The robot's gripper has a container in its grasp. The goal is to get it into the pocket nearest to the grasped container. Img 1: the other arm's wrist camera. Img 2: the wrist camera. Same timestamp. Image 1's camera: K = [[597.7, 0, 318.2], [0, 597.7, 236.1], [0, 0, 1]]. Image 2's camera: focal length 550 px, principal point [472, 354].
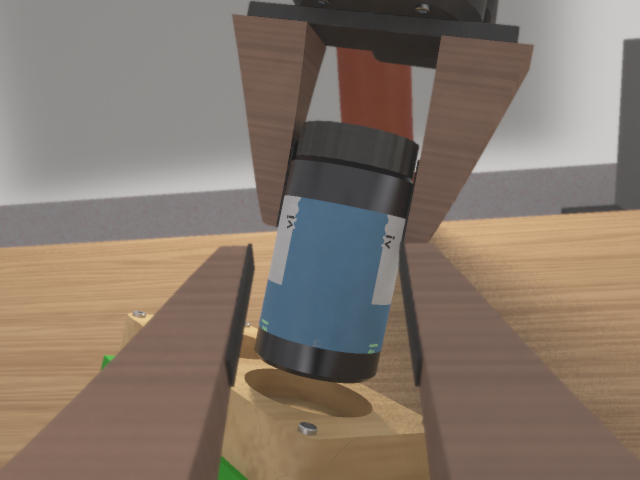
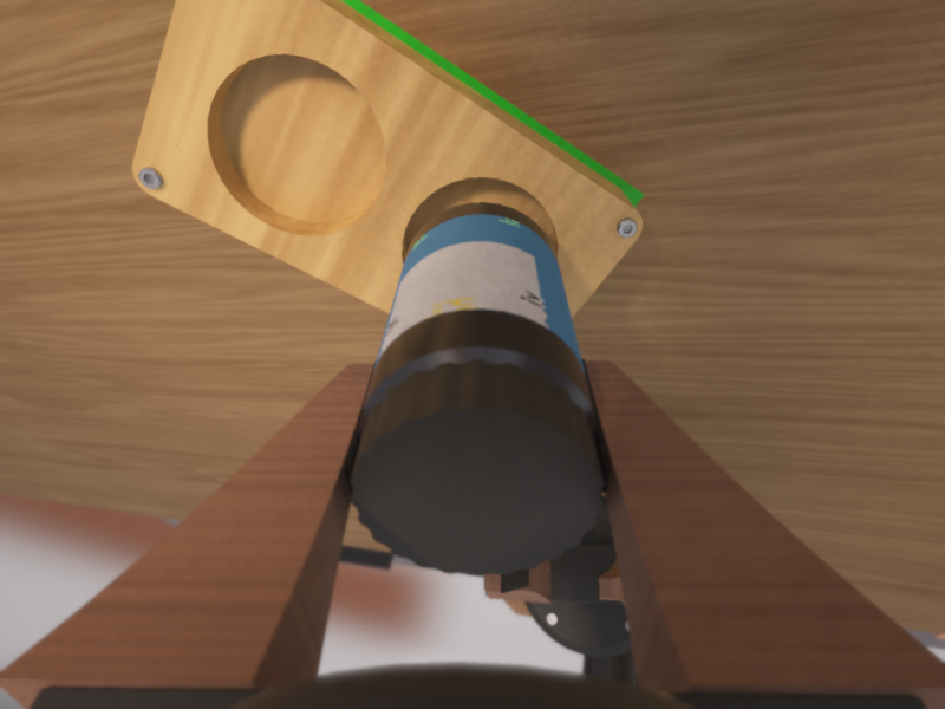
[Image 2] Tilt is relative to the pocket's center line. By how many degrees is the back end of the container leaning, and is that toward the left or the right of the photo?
3°, toward the left.
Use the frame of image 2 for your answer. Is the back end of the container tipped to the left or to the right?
left
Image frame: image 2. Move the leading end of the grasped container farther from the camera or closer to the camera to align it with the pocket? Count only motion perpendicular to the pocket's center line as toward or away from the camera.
Closer
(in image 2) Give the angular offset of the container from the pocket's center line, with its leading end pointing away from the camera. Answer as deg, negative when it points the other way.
-1
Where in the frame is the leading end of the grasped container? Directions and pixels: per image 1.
[314, 364]
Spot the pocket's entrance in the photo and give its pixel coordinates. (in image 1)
[308, 390]
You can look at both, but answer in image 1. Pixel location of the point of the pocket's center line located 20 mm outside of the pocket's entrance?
[321, 338]
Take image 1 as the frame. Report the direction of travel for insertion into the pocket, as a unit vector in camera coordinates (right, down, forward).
[-0.24, 0.97, 0.02]
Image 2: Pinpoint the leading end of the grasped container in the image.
[481, 274]
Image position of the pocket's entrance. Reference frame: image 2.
[480, 255]
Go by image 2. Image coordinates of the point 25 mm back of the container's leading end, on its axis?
[480, 318]
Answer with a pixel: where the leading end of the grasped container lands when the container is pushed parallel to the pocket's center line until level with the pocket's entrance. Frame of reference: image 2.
[480, 259]
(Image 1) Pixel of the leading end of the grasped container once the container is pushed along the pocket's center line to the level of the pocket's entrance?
[307, 391]
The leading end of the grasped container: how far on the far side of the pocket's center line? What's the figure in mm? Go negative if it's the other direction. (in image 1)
-1.3
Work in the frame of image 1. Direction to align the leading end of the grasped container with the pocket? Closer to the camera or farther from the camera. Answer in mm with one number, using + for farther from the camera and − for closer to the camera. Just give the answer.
1.3
